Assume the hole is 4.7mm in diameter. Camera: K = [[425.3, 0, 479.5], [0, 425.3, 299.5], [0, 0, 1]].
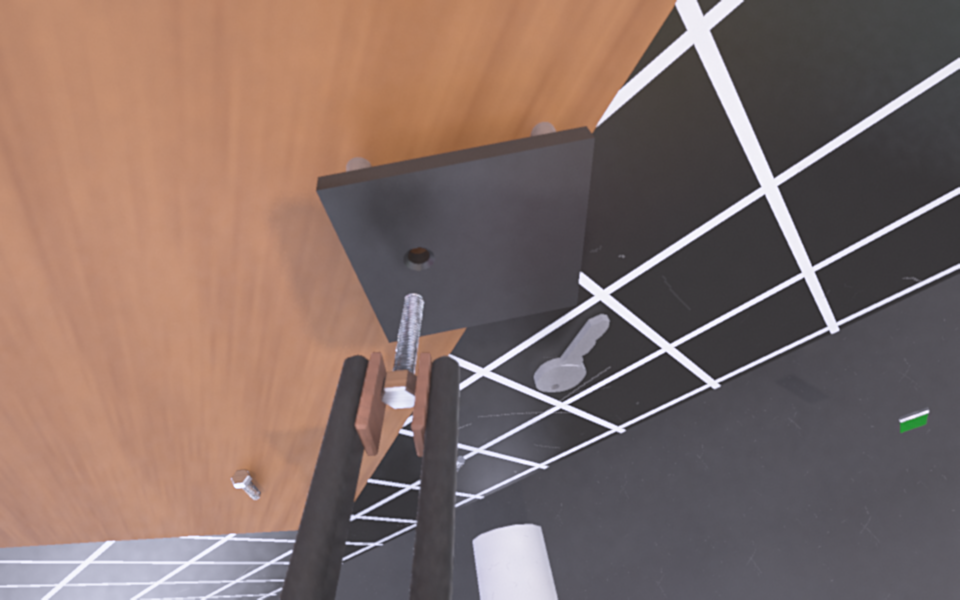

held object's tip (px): (414, 299)
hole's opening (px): (419, 259)
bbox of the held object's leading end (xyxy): [404, 293, 423, 306]
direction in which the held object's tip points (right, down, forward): [0.00, -0.72, 0.70]
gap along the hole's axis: 5.5 mm
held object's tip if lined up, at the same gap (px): (421, 277)
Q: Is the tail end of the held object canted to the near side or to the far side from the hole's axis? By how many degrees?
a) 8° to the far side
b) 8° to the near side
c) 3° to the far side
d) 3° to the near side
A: d
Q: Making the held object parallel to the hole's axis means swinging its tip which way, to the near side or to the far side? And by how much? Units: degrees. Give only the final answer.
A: 3° to the near side
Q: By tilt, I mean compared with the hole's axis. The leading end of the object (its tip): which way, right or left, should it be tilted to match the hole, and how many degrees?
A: Left, 10°
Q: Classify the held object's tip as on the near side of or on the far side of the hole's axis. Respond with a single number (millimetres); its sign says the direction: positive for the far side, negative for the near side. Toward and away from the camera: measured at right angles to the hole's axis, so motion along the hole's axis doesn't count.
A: 6.3
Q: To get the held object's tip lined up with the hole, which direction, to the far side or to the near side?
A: near side
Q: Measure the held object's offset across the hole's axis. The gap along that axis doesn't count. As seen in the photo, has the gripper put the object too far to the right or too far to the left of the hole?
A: It has put it too far to the left.
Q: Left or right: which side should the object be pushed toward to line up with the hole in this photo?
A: right
